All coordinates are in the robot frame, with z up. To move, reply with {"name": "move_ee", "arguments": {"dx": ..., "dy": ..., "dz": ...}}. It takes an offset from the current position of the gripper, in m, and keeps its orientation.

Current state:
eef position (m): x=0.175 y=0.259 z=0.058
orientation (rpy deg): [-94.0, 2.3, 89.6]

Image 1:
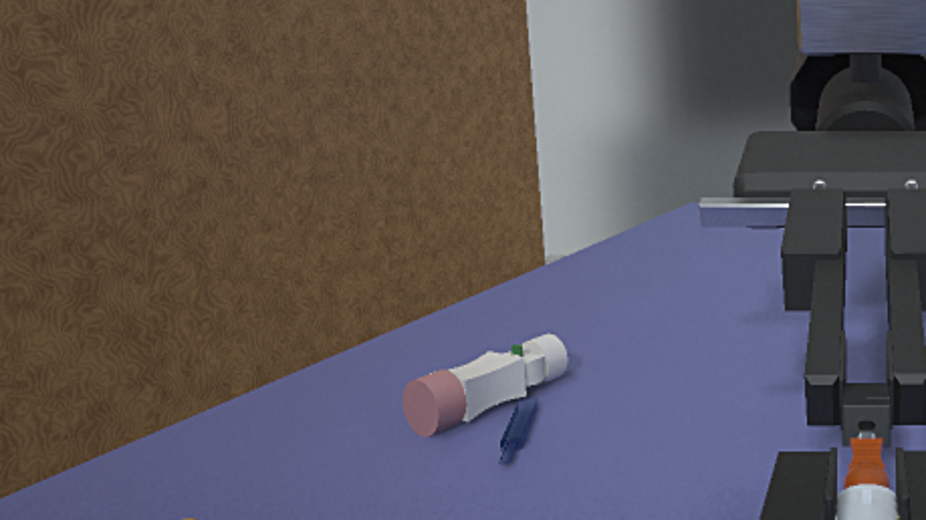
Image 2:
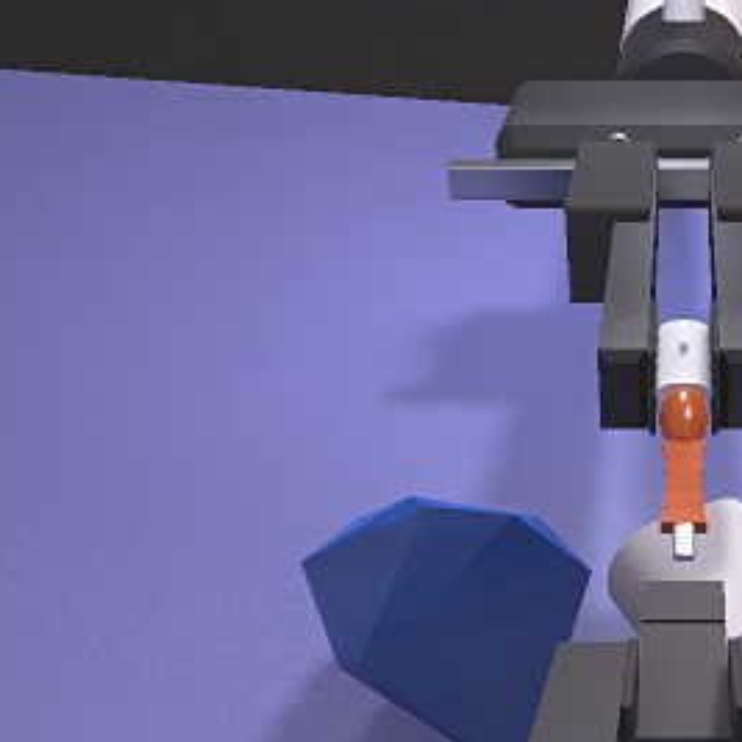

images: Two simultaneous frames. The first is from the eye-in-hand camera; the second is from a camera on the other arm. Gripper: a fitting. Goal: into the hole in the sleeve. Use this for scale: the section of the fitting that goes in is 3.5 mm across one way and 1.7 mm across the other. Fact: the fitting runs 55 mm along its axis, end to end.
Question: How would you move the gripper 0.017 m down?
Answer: {"name": "move_ee", "arguments": {"dx": 0.000, "dy": 0.000, "dz": -0.017}}
